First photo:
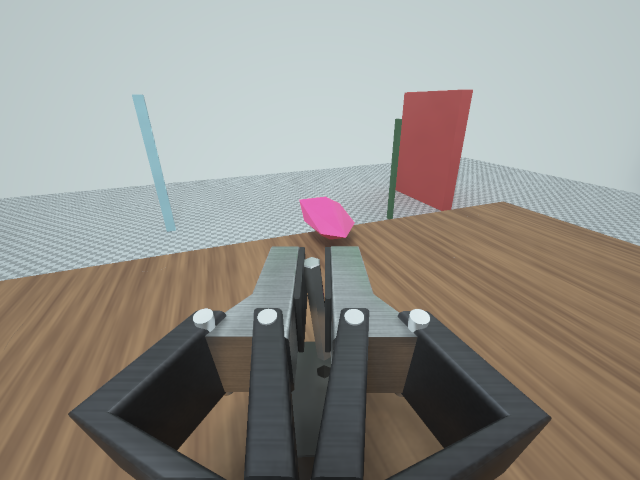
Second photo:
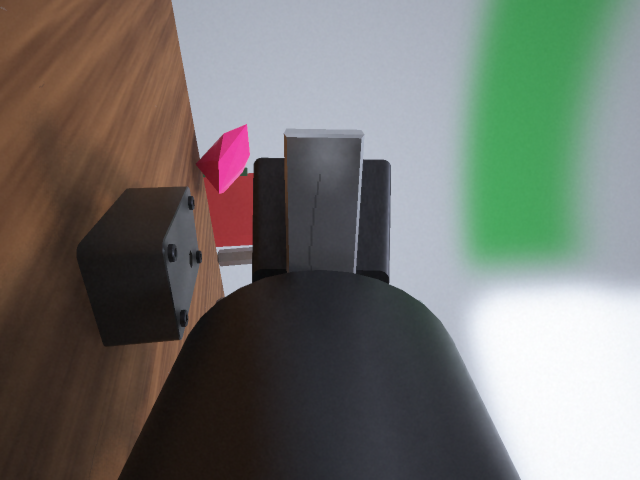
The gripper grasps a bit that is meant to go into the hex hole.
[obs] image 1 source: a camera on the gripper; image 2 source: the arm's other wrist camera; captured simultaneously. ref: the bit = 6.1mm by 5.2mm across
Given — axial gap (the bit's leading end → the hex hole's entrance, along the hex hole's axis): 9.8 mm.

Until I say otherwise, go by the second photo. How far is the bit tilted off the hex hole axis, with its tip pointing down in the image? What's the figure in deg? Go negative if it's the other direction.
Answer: 1
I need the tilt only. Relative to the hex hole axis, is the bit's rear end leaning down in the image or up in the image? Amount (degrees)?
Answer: Up, 1°
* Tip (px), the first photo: (324, 354)
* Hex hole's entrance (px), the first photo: (324, 371)
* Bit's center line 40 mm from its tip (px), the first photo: (313, 276)
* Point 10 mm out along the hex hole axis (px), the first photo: (324, 353)
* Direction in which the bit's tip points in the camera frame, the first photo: [0.10, 0.84, 0.53]
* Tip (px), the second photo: (219, 258)
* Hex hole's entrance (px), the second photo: (191, 259)
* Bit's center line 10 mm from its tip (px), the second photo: (246, 255)
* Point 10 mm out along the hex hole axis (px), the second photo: (219, 257)
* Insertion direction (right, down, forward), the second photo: [-0.99, 0.06, -0.15]
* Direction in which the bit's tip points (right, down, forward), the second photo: [-1.00, 0.08, 0.00]
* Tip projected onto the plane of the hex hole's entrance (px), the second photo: (190, 259)
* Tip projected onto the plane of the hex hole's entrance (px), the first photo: (324, 372)
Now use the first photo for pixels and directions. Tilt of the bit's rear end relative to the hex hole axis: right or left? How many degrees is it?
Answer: Left, 5°
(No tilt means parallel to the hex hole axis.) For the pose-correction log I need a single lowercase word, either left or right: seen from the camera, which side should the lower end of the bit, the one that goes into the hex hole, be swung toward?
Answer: left
